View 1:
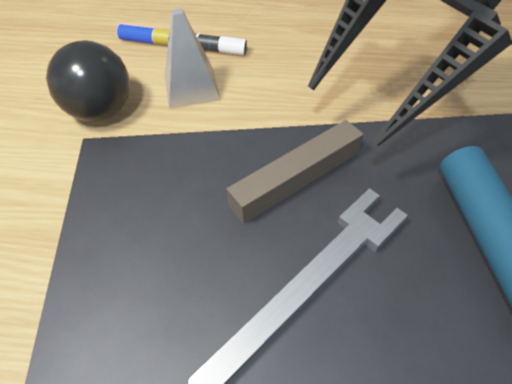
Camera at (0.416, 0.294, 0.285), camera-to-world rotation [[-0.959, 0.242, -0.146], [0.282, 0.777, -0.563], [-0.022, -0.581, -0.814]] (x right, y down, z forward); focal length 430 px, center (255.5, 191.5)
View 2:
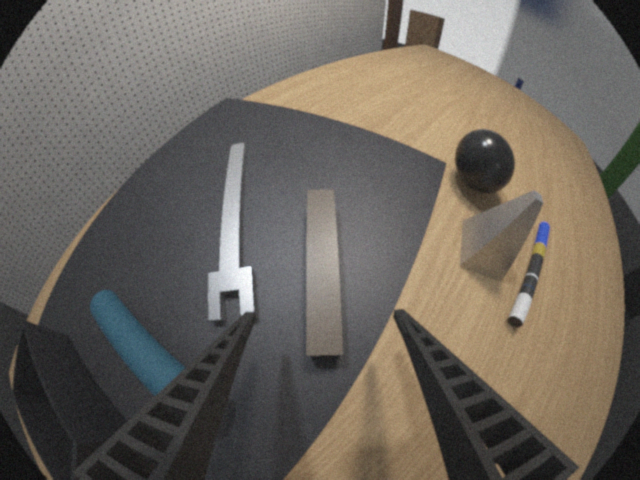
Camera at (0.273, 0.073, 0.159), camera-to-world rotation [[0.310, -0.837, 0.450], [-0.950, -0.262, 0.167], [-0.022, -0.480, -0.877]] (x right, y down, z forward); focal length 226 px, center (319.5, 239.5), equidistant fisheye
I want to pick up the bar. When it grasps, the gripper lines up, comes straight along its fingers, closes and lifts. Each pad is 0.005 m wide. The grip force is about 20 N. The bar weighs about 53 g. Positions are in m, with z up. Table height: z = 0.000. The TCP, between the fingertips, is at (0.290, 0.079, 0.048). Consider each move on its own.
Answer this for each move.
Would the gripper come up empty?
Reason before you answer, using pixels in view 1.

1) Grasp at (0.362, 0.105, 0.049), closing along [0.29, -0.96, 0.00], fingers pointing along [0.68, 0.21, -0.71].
Open fingertips: (236, 131) and (290, 193)
Their height above the table: 0.049 m
Way in: clear.
Between the pads: nothing. They close 0.034 m to the side of it.
Answer: Yes

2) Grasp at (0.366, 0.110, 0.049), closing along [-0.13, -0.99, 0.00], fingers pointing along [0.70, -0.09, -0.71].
Open fingertips: (250, 131) and (265, 207)
Their height above the table: 0.049 m
Way in: clear.
Between the pads: nothing. They close 0.033 m to the side of it.
Answer: Yes

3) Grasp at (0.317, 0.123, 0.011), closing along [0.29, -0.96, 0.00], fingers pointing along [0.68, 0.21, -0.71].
Open fingertips: (297, 167) and (353, 227)
Their height above the table: 0.011 m
Way in: a finger hits the bar at (310, 146).
Answer: Yes
